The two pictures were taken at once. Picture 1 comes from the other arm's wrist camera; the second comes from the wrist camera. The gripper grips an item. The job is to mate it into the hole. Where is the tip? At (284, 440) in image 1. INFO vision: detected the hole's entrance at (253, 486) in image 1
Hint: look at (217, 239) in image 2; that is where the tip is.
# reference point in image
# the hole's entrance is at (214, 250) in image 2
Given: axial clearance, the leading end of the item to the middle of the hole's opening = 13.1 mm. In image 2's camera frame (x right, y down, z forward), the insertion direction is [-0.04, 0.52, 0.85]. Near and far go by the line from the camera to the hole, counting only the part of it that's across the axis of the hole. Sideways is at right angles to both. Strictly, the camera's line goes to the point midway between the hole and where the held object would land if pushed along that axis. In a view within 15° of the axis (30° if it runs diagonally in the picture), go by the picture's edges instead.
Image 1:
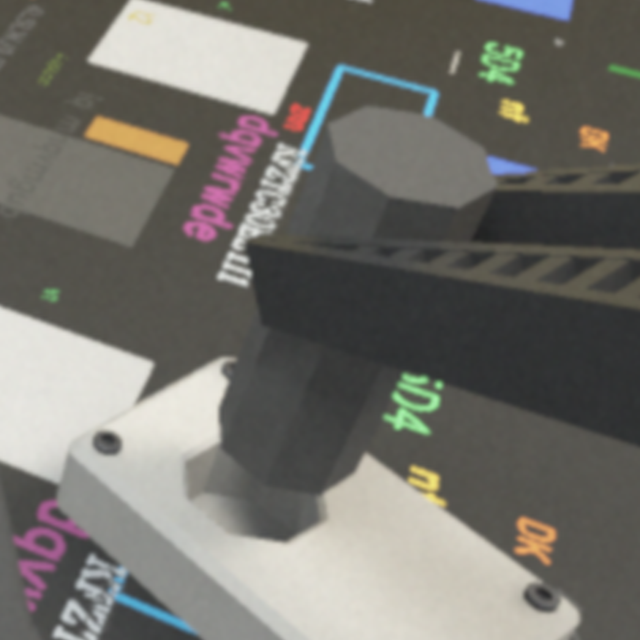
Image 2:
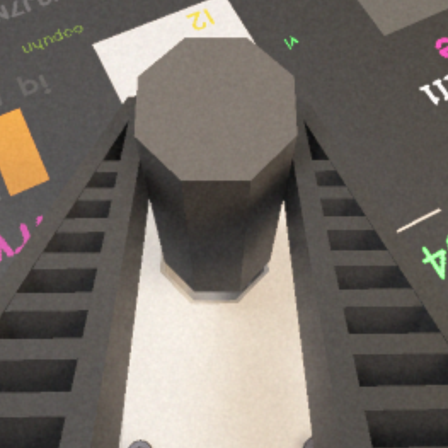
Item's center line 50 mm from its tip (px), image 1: (383, 216)
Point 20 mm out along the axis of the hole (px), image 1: (280, 404)
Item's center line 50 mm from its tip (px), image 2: (216, 141)
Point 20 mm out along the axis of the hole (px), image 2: (214, 216)
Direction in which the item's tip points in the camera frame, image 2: [-0.04, 0.47, 0.88]
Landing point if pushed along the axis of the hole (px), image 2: (217, 260)
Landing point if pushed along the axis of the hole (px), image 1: (266, 493)
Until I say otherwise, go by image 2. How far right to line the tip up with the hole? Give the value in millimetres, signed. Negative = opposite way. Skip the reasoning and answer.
-0.6
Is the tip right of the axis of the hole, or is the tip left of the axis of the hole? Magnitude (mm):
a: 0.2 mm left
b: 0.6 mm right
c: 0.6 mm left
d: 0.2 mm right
b
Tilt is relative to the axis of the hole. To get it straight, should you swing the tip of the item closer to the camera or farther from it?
closer
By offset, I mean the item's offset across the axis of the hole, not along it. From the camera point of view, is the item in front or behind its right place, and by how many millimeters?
In front, 2.4 mm
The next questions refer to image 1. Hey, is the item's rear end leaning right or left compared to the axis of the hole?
Right
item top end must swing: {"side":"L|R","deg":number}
{"side":"L","deg":3}
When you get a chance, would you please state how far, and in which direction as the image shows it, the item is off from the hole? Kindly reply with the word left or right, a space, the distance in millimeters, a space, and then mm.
right 2.4 mm
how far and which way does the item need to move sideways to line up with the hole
2.4 mm left
